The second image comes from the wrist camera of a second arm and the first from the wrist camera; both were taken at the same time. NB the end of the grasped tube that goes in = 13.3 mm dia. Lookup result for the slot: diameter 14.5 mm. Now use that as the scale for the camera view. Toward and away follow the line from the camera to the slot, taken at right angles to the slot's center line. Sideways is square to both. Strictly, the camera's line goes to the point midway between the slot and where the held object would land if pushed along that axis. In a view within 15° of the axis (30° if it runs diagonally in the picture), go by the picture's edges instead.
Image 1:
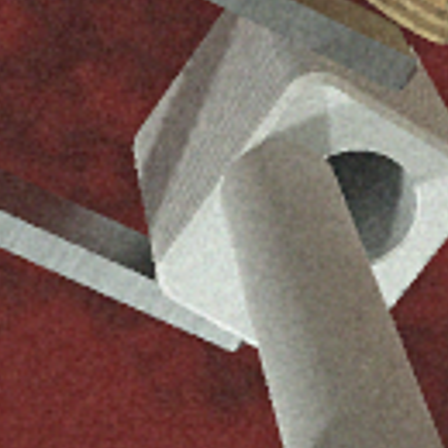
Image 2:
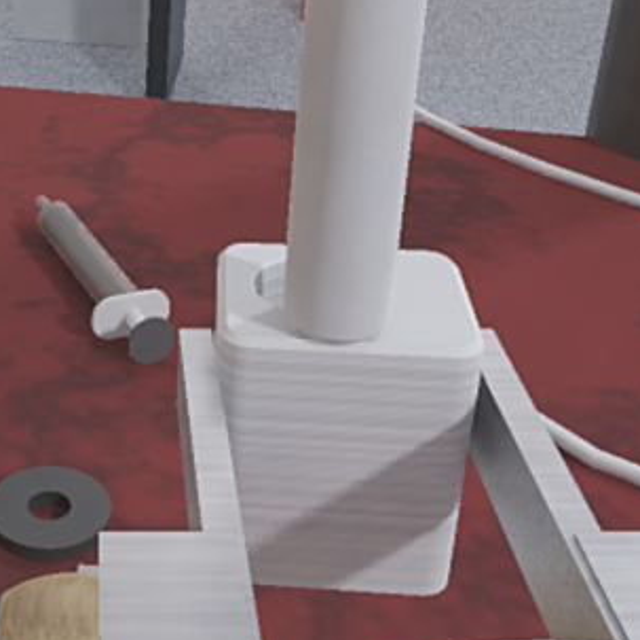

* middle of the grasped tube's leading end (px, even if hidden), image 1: [277, 191]
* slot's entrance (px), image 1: [354, 209]
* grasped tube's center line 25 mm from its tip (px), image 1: [311, 293]
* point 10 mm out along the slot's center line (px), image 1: [369, 248]
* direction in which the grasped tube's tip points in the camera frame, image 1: [-0.01, -0.43, 0.90]
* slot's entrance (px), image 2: [308, 283]
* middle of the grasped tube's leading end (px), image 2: [334, 318]
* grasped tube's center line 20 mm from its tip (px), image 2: [348, 174]
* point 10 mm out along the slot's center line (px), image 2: [314, 216]
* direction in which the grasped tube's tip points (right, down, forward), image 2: [0.00, 0.90, 0.43]
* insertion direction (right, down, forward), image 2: [0.00, 0.90, 0.43]
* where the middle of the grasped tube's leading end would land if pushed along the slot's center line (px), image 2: [334, 319]
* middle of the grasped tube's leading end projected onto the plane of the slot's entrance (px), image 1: [277, 190]

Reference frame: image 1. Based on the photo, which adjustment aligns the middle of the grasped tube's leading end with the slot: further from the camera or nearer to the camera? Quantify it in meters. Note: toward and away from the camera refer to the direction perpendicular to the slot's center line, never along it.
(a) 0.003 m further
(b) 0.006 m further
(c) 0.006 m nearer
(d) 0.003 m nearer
b

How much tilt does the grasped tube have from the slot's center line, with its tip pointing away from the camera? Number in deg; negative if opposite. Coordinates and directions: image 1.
0

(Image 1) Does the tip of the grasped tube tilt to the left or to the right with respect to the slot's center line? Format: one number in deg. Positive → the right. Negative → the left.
0
